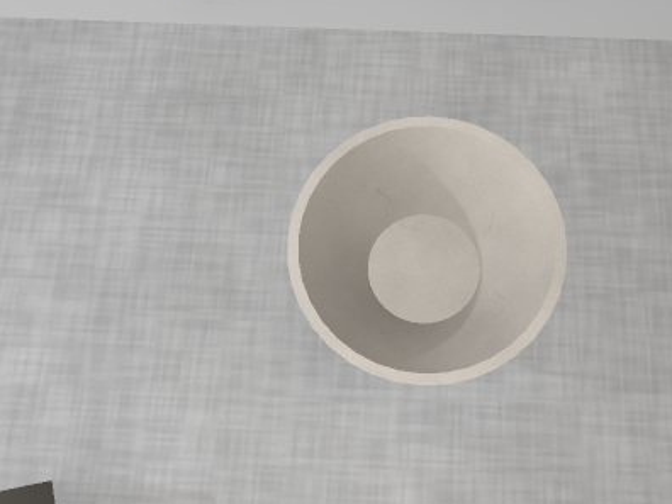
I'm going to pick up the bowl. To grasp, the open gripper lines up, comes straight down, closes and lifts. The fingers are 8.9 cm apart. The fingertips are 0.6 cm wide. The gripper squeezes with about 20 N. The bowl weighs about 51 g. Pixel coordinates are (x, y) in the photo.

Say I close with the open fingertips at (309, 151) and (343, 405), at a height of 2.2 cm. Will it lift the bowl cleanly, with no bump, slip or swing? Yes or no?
No
